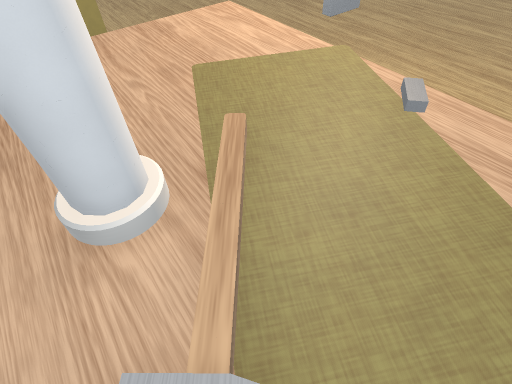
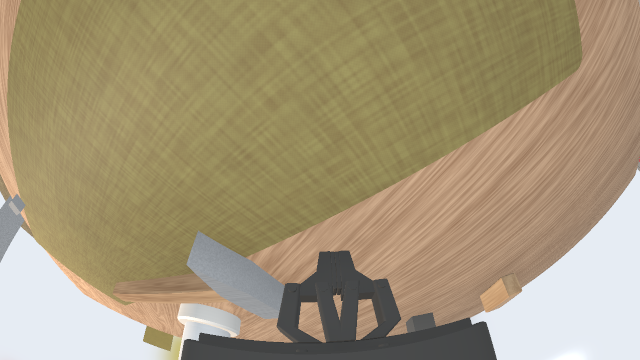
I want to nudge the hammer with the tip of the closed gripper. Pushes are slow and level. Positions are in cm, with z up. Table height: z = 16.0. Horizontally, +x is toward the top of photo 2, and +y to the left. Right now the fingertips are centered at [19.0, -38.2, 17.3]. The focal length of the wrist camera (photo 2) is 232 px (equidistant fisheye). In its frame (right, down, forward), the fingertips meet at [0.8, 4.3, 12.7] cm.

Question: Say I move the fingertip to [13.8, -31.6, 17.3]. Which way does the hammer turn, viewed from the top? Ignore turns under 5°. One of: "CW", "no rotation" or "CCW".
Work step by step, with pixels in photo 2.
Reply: The push goes from [334, 255] to [244, 289].
In photo 2, it goes mostly left.
The center of mass is at [231, 289].
The push's line passes through the center of mass.
Pushing left, through the center of mass, slides it with almost no turn.
Answer: no rotation
